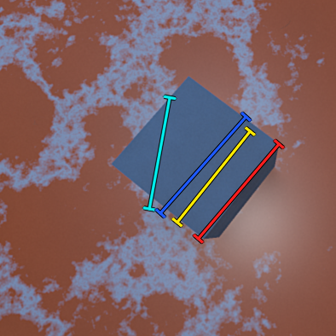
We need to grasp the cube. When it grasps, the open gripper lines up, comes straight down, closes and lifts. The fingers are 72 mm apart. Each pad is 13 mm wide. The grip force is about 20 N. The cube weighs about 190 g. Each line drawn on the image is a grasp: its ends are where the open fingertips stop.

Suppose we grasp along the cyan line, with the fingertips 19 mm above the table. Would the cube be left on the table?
Yes
